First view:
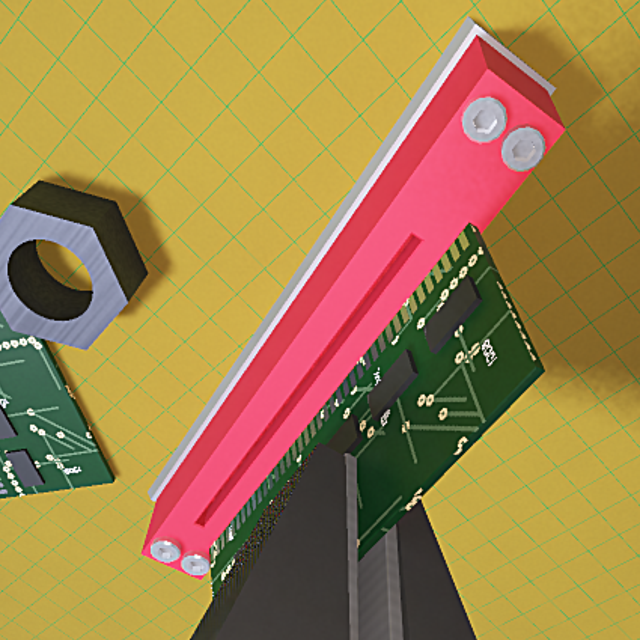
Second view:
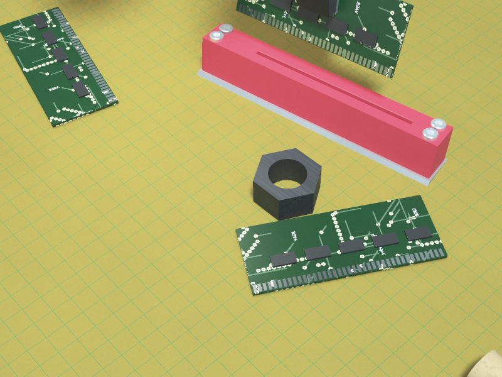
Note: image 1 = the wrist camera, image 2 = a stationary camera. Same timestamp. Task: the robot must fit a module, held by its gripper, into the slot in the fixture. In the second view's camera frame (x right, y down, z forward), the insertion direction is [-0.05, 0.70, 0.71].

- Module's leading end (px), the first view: (322, 411)
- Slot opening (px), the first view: (293, 402)
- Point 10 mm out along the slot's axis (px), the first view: (289, 433)
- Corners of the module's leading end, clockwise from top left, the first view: (460, 231), (469, 235), (220, 544), (213, 542)
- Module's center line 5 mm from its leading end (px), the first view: (326, 431)
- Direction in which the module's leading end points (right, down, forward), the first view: [-0.16, -0.75, 0.65]
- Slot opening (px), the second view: (331, 85)
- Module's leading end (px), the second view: (311, 42)
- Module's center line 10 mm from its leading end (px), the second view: (316, 21)
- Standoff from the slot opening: 17.5 mm
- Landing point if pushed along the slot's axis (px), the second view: (307, 75)
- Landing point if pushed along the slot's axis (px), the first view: (327, 355)

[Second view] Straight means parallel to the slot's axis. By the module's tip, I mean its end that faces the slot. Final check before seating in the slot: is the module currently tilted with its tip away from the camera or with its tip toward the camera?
It is tilted with its tip 11° toward the camera.

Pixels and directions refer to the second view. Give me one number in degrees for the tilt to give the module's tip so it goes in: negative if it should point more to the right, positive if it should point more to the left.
-5°

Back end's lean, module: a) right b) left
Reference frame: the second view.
a

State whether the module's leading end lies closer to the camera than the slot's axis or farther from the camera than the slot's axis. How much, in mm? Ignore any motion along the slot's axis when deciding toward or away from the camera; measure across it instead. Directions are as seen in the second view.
5.5 mm farther

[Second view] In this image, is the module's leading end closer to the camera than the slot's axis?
No

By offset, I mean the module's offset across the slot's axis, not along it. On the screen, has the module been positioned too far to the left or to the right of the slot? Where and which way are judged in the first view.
It has been positioned too far to the right.

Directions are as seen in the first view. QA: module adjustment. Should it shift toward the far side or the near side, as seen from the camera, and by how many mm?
Far side, 11.3 mm

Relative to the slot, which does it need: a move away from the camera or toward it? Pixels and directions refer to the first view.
away
